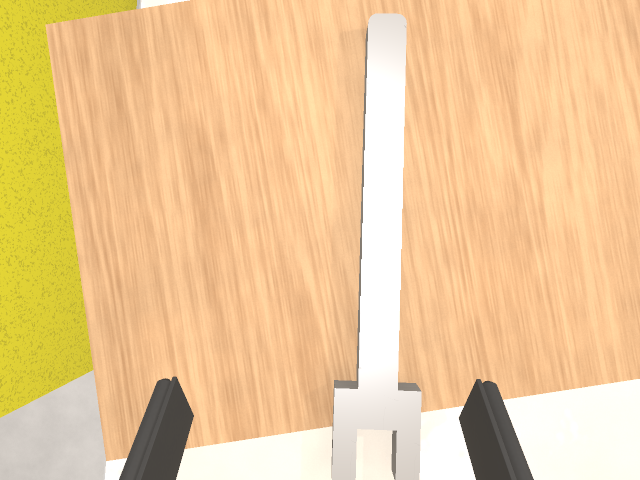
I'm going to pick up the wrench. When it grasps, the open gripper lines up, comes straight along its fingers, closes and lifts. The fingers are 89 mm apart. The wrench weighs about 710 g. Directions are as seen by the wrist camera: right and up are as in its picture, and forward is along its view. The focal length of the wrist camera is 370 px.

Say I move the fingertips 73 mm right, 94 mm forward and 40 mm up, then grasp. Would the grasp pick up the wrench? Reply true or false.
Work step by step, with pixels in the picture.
Open fingertips: (373, 256) and (530, 257)
Their height above the table: 14 mm
Way in: a finger hits the wrench at (371, 280).
Answer: false

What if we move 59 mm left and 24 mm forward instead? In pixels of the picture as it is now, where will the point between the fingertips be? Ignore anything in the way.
(169, 371)

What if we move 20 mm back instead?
(326, 432)

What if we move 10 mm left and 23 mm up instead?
(293, 324)

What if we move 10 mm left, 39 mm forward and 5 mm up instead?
(300, 348)
